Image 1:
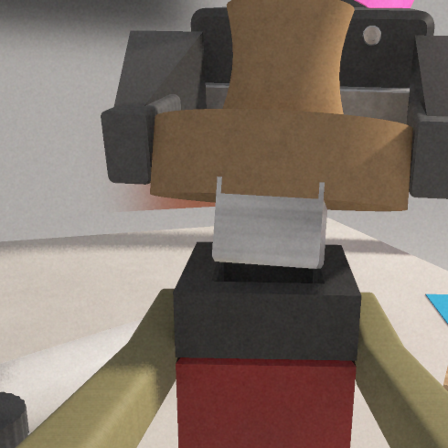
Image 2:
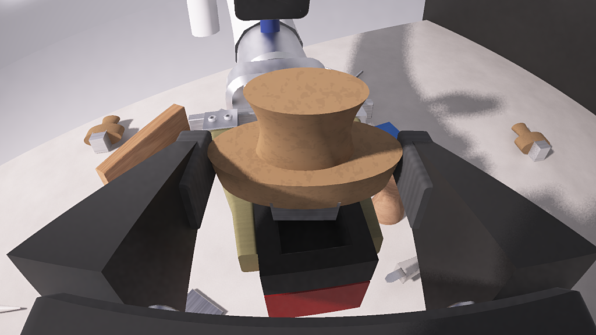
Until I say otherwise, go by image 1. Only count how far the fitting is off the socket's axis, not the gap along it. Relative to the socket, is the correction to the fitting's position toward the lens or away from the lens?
Away from the lens
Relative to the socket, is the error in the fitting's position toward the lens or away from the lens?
Toward the lens
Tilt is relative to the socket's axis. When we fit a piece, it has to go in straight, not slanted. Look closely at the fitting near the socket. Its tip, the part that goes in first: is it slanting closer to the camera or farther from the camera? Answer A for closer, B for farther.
A
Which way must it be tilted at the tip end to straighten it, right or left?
right
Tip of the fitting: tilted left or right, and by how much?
Left by 3°
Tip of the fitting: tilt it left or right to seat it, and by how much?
Right by 3°
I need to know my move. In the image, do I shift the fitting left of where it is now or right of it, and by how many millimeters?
Left of it, 0.6 mm
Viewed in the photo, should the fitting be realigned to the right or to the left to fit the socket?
Left
